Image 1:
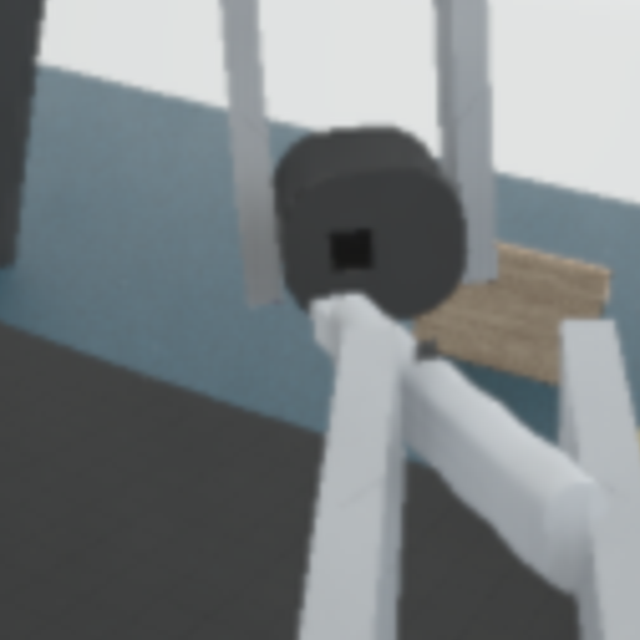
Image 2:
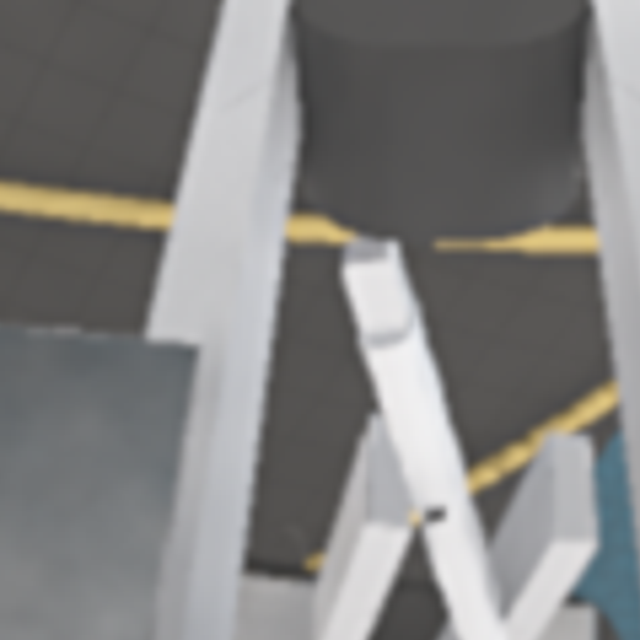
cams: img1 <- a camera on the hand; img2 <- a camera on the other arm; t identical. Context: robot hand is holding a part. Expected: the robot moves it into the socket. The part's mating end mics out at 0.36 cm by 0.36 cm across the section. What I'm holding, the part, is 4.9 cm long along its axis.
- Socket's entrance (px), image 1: (351, 250)
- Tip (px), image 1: (331, 316)
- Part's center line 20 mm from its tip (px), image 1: (404, 383)
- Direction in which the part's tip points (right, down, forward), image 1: [-0.38, -0.08, 0.92]
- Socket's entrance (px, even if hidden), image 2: (406, 166)
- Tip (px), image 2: (367, 249)
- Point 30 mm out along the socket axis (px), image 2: (412, 434)
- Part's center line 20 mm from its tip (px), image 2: (422, 433)
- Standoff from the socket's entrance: 10 mm
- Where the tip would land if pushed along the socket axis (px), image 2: (363, 145)
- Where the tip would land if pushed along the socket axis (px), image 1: (322, 275)
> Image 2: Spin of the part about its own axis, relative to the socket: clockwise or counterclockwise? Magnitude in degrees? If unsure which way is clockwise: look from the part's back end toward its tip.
Unclear from this view: probably between 18° clockwise and 17° counterclockwise. A closer look or another angle would help.
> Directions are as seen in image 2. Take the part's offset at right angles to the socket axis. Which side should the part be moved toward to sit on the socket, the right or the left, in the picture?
right
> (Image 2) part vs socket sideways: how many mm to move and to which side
3 mm, right
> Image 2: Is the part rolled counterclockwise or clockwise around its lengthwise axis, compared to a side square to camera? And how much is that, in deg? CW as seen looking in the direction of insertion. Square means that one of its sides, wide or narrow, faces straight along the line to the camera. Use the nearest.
Hard to tell from this view: somewhere between 6° counterclockwise and 44° counterclockwise. A closer look or another angle would help.
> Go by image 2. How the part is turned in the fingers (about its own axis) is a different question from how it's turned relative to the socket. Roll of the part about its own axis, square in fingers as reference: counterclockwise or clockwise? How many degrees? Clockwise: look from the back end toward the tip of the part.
Can't tell exactly from this view: somewhere between 5° clockwise and 30° counterclockwise. I'd look again from closer, or from another side.
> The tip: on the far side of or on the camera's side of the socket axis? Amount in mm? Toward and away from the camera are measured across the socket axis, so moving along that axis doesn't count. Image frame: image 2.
2 mm to the far side
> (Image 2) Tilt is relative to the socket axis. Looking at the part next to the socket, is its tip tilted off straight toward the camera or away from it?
Its tip is tilted off away from the camera.
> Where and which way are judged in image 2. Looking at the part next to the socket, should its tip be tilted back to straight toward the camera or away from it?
Its tip should be tilted back toward the camera.
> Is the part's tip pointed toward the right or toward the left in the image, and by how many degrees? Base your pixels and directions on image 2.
Toward the left, 11°
